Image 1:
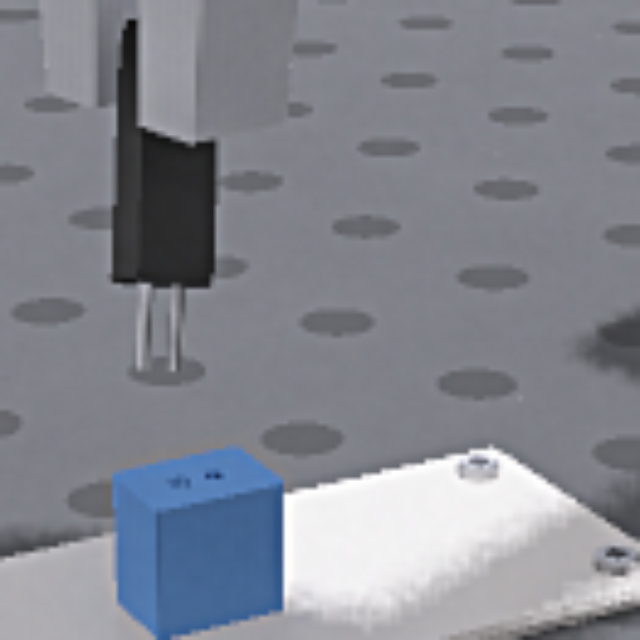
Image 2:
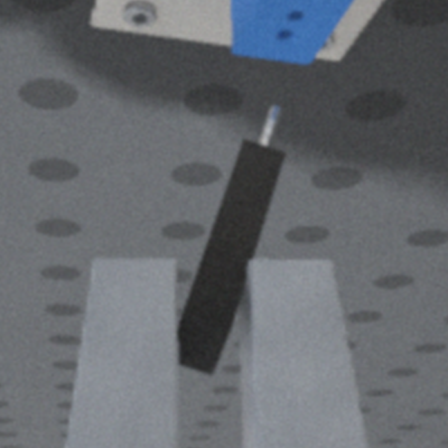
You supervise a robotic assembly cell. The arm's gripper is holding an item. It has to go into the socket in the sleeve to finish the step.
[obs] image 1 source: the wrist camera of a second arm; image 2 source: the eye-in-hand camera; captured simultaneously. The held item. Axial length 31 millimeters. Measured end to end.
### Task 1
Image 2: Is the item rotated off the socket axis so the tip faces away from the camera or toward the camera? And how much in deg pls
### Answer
away, 20°
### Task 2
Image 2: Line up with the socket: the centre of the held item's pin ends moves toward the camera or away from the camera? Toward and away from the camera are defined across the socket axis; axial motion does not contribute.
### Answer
toward
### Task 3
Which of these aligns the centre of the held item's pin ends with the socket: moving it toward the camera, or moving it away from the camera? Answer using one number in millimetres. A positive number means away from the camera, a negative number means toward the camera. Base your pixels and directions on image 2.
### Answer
-2.1
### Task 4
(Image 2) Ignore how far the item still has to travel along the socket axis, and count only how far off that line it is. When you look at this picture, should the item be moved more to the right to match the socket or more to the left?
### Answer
right
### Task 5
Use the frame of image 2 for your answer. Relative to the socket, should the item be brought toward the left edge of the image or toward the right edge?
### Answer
It should be brought toward the right edge.
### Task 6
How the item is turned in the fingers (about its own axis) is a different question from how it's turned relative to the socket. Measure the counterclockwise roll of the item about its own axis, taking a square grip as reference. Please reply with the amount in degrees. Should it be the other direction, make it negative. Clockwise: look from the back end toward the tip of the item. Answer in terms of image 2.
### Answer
-8
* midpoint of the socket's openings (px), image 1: (197, 478)
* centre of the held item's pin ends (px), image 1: (159, 370)
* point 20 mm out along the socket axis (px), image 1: (193, 270)
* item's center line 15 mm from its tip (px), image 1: (165, 202)
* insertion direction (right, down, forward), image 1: [0.02, 0.92, 0.40]
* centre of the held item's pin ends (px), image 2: (271, 122)
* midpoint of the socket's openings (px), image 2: (290, 26)
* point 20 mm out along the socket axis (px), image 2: (299, 191)
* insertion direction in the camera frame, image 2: [0.00, -0.94, 0.33]
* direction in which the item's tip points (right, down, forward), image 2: [0.29, -0.76, 0.59]
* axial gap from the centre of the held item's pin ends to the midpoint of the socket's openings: 10.6 mm
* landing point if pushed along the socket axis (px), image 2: (268, 39)
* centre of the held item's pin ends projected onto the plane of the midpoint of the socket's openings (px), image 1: (161, 478)
